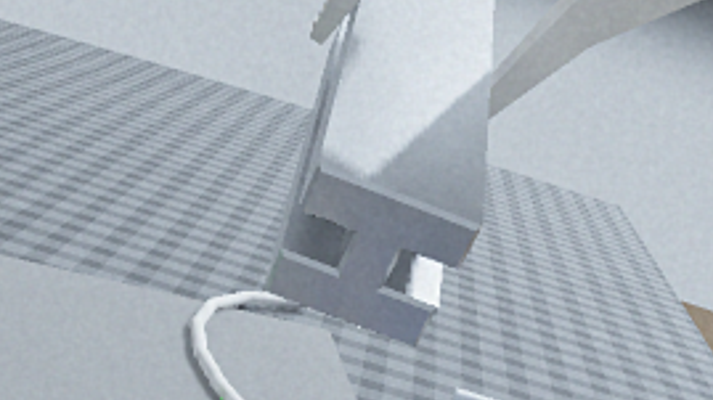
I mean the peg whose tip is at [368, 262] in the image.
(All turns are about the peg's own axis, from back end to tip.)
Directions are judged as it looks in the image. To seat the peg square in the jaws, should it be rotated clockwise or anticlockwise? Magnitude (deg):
Clockwise, 15°
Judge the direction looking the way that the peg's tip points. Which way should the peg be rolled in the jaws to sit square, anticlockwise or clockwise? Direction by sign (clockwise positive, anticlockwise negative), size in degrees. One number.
-15
